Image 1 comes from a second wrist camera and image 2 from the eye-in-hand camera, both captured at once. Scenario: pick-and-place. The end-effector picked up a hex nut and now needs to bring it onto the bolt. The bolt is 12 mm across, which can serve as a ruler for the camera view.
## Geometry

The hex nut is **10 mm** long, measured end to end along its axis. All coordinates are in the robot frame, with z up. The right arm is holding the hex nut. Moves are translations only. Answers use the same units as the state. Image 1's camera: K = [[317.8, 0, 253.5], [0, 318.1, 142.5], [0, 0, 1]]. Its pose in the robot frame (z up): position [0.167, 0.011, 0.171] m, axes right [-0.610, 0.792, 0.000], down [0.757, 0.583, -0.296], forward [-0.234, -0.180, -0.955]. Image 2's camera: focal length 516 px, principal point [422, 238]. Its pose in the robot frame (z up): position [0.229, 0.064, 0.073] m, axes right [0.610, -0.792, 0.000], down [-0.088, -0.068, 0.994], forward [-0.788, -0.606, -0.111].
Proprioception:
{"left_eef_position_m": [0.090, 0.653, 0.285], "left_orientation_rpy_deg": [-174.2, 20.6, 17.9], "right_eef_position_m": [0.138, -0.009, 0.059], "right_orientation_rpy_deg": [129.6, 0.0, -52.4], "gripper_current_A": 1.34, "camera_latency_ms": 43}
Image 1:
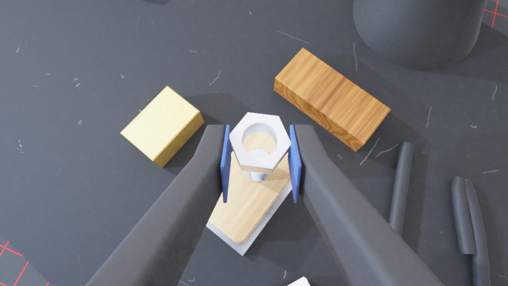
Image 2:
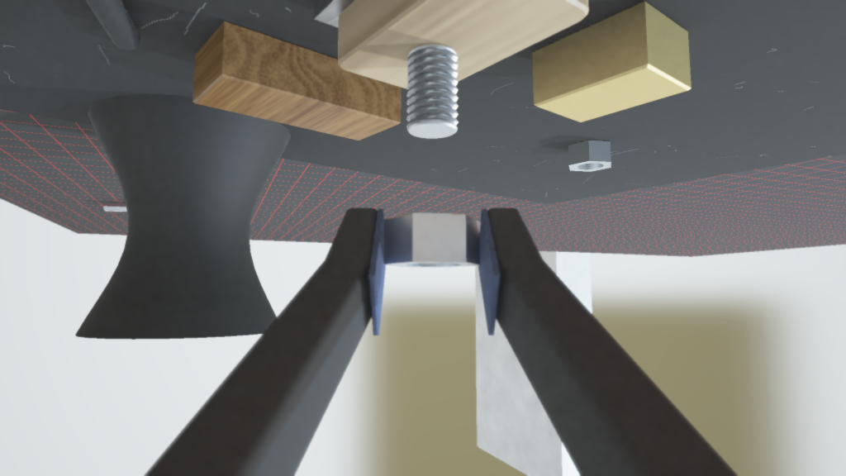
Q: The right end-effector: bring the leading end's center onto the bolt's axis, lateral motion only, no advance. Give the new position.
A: [0.138, -0.009, 0.059]
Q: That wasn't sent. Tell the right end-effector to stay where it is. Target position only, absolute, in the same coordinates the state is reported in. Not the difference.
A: [0.138, -0.009, 0.059]
